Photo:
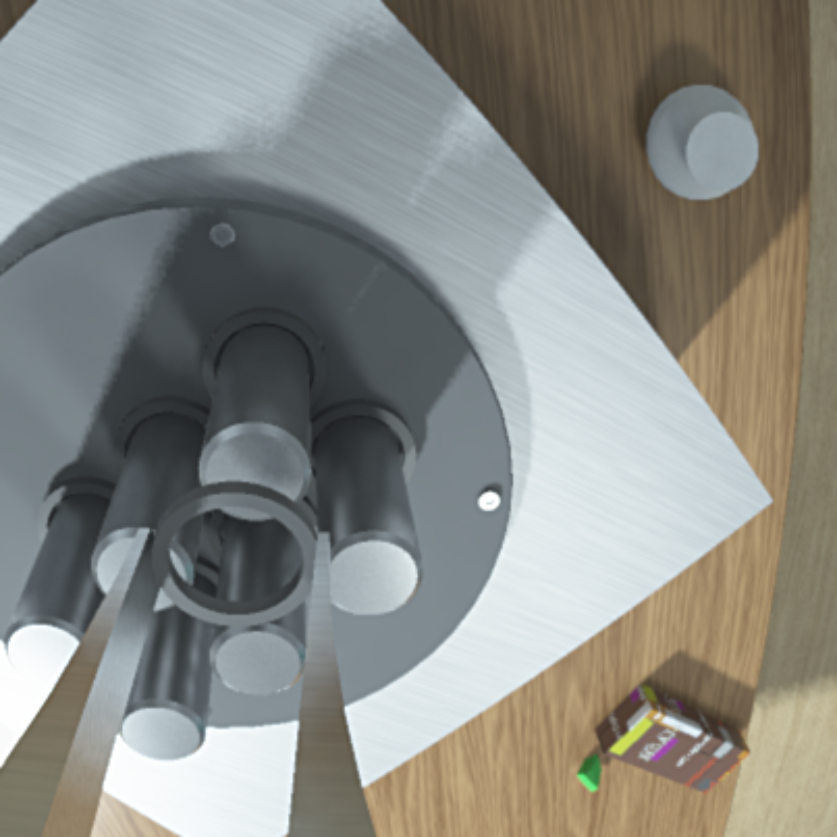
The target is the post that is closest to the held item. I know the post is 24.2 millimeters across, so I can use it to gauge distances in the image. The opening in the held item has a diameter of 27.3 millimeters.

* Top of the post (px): (254, 476)
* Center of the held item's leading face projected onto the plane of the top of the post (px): (240, 509)
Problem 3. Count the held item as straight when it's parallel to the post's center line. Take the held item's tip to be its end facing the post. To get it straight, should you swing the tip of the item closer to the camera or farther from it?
farther
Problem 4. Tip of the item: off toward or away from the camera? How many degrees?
Toward, 3°
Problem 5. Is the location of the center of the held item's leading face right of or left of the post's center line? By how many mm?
Left, 2.4 mm
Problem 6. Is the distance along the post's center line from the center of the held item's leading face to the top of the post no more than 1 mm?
No
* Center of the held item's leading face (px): (236, 550)
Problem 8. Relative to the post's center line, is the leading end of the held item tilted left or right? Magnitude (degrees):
Left, 1 degree
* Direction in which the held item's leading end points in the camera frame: [-0.08, -0.52, 0.85]
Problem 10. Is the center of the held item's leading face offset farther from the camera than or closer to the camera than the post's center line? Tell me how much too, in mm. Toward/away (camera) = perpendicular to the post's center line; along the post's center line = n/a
Farther, 8.4 mm
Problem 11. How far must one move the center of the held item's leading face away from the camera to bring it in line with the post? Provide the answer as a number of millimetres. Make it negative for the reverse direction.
-8.4
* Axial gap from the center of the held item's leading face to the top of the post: 15.7 mm
